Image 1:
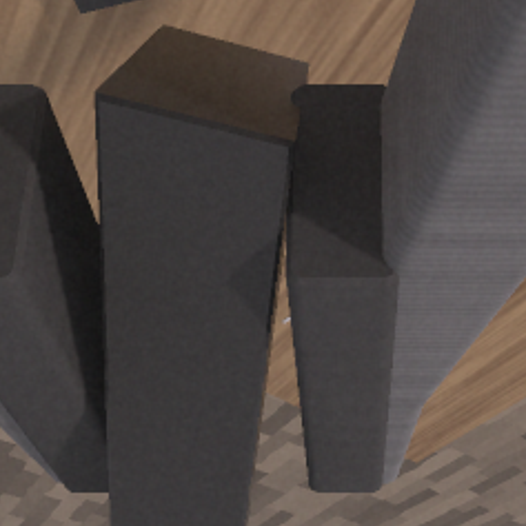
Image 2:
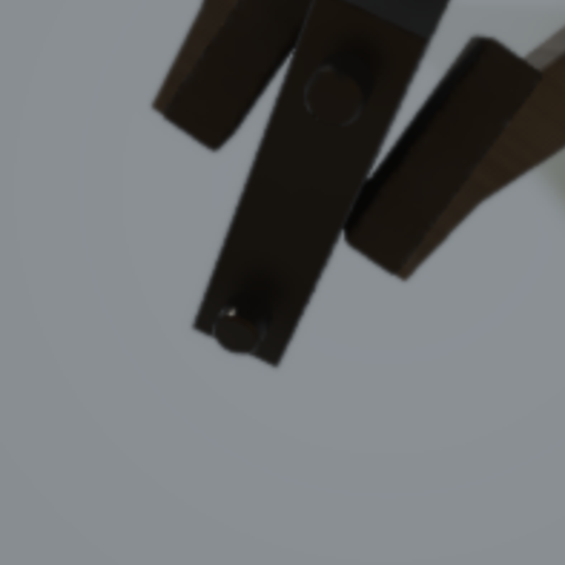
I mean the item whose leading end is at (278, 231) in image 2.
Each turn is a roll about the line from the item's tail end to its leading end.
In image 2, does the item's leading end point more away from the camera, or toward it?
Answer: Toward

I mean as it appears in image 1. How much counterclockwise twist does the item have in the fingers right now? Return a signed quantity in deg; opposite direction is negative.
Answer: -12
